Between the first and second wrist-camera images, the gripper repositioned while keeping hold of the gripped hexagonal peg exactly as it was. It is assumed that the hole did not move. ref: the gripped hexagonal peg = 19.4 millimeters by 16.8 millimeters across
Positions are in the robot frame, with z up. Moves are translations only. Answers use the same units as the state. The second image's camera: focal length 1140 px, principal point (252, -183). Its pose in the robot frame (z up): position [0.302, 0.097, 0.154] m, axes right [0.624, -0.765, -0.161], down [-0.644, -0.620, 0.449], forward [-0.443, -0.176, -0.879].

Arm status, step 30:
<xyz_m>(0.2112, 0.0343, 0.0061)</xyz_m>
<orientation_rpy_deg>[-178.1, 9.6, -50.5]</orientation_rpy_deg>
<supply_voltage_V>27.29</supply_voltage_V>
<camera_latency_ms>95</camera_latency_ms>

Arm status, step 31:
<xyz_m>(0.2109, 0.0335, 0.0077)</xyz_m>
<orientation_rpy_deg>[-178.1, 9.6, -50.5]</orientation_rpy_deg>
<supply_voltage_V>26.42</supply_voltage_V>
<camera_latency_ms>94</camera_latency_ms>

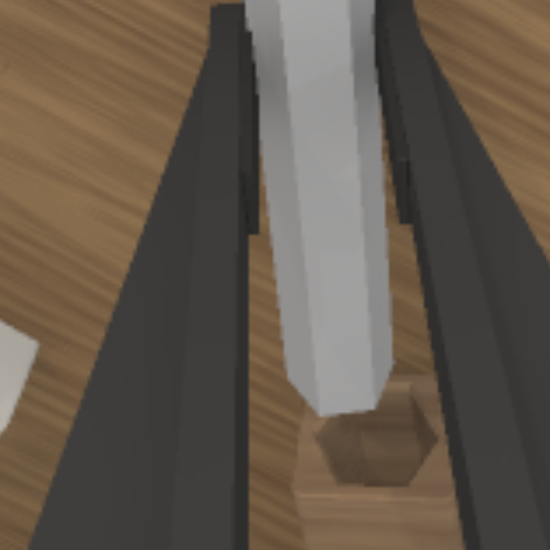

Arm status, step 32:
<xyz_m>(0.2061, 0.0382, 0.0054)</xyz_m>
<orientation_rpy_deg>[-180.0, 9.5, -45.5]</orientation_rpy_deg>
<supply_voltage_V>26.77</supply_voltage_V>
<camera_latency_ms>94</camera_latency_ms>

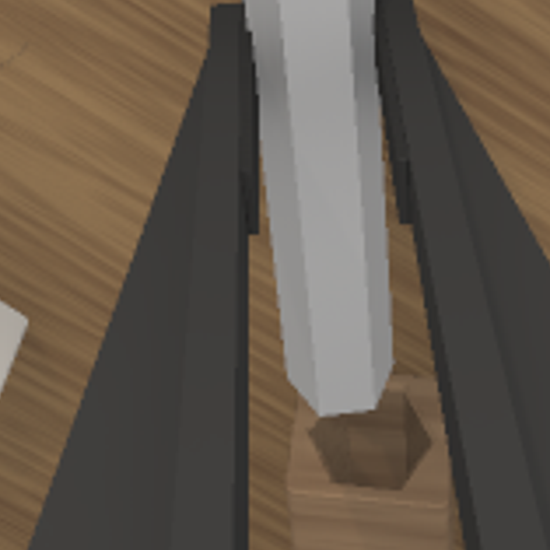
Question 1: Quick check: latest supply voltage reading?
26.77 V

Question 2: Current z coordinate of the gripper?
0.0054 m

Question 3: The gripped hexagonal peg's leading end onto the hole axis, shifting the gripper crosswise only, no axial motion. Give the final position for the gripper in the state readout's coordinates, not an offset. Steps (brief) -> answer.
Now at (0.2061, 0.0382, 0.0054)
Move by (0.0035, -0.0036, 0.0023)
x: 0.2061 + 0.0035 = 0.2096
y: 0.0382 - 0.0036 = 0.0346
z: 0.0054 + 0.0023 = 0.0077
Final answer: (0.2096, 0.0346, 0.0077)

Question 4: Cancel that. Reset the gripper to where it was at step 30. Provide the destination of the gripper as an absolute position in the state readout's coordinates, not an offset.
(0.2112, 0.0343, 0.0061)
